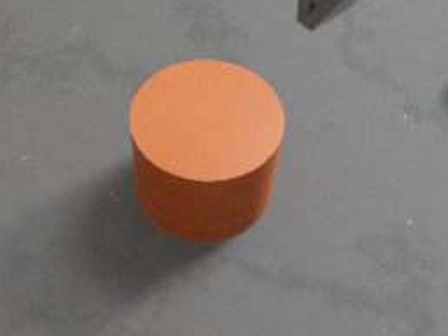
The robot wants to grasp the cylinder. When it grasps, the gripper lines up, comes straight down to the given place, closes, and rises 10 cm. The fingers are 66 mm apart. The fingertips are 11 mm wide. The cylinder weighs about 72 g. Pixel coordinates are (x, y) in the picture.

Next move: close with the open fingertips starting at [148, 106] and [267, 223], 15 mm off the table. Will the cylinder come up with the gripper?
Yes
